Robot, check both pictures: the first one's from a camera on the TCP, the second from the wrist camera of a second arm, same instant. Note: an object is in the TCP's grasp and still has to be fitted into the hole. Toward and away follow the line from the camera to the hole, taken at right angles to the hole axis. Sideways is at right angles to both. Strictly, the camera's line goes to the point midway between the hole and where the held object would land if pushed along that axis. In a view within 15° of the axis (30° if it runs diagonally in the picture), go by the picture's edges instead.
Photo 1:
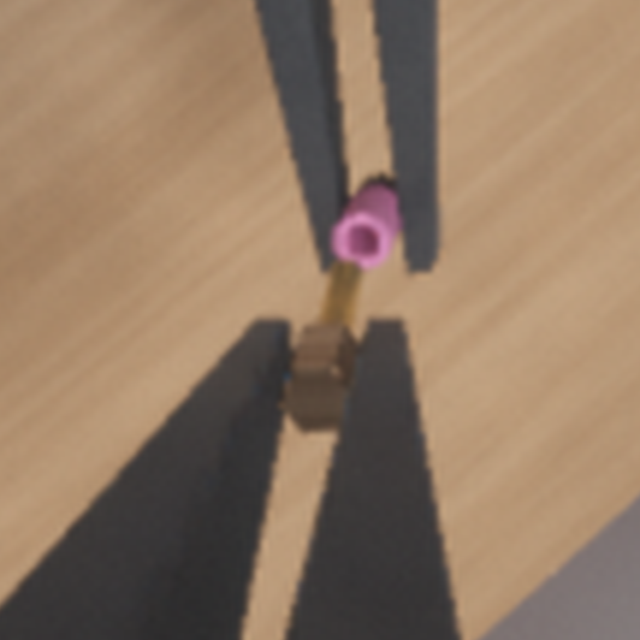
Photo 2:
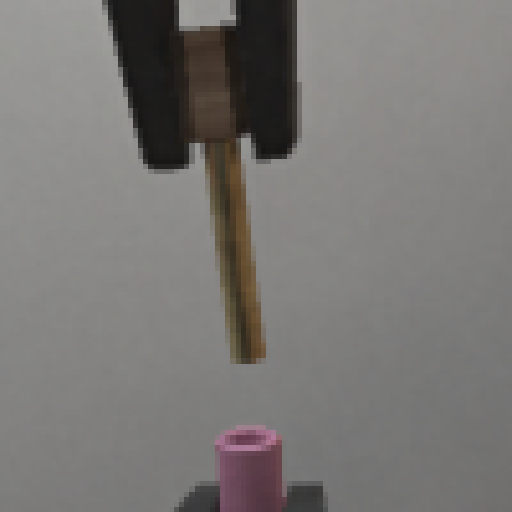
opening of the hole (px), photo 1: [362, 242]
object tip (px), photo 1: [347, 272]
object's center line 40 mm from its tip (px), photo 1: [321, 386]
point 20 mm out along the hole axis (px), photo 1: [341, 288]
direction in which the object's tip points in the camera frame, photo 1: [-0.03, -0.21, 0.98]
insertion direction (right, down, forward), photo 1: [0.05, -0.21, 0.98]
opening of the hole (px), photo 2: [247, 437]
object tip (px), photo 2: [249, 358]
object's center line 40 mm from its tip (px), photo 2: [210, 60]
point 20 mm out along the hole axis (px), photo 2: [239, 294]
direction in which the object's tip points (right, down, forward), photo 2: [0.10, 0.97, 0.23]
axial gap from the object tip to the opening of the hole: 1.09 cm
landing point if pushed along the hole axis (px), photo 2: [253, 434]
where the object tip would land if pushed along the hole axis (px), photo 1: [358, 248]

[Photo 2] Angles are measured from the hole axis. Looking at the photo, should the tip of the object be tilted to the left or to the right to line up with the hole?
To the left.

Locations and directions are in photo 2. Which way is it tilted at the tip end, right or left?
right

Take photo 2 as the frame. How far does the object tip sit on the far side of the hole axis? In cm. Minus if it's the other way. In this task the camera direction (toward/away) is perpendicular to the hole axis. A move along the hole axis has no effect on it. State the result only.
0.08

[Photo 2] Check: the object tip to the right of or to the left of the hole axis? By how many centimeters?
right, 0.08 cm

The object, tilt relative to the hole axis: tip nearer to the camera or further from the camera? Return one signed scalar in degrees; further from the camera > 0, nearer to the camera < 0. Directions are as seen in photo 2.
-1

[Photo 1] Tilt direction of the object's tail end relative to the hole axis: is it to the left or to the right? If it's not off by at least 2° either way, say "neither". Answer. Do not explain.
right

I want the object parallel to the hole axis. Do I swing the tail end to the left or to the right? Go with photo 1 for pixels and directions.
left
